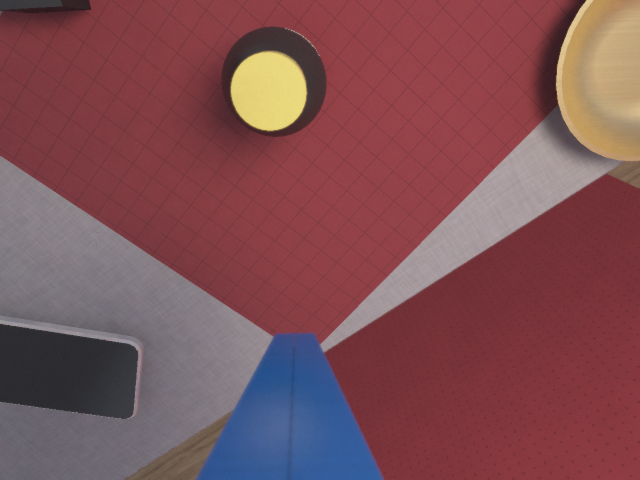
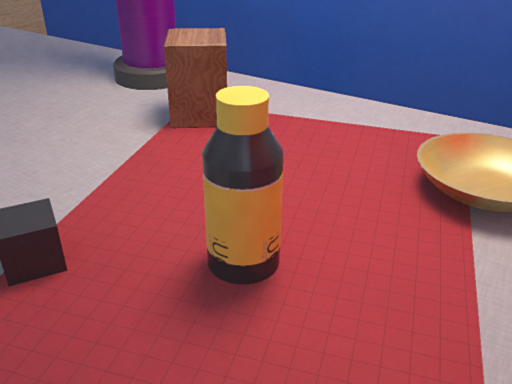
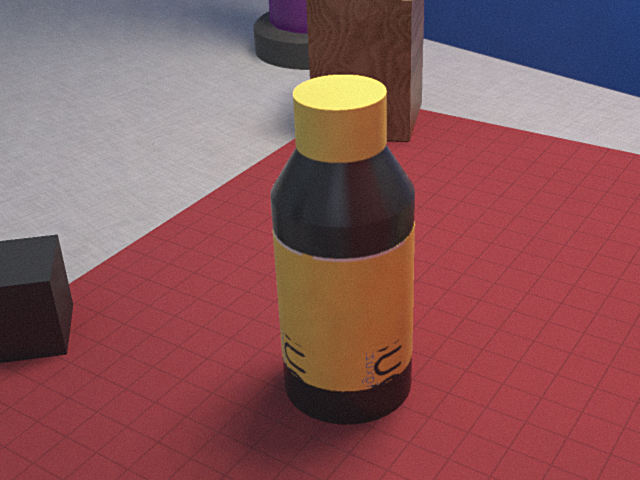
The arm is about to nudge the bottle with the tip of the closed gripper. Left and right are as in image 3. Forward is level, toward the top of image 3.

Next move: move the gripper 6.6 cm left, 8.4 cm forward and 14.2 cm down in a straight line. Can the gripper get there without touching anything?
Yes
